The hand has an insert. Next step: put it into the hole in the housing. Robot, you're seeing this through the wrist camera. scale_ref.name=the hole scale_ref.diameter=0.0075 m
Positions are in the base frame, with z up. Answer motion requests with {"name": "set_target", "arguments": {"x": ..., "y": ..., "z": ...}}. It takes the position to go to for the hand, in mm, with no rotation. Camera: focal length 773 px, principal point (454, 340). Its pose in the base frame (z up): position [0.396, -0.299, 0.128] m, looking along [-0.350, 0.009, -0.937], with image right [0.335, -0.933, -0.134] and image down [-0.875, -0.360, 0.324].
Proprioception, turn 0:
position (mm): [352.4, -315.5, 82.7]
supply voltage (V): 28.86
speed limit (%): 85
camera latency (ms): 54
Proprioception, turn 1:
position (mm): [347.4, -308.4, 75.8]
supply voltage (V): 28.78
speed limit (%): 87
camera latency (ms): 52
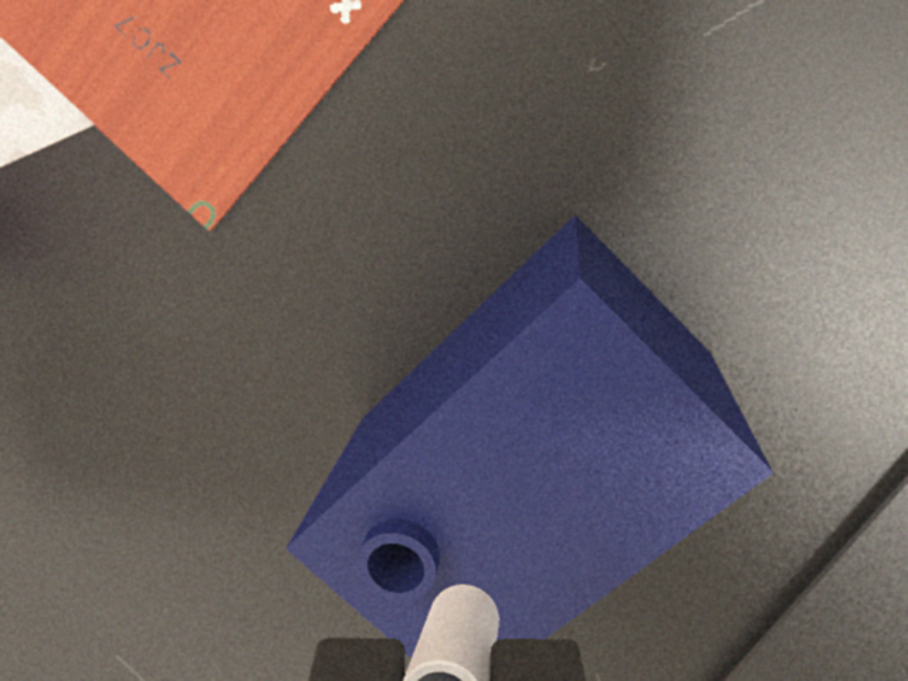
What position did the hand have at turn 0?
[352.4, -315.5, 82.7]

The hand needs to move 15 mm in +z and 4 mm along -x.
{"name": "set_target", "arguments": {"x": 343.4, "y": -308.4, "z": 90.8}}
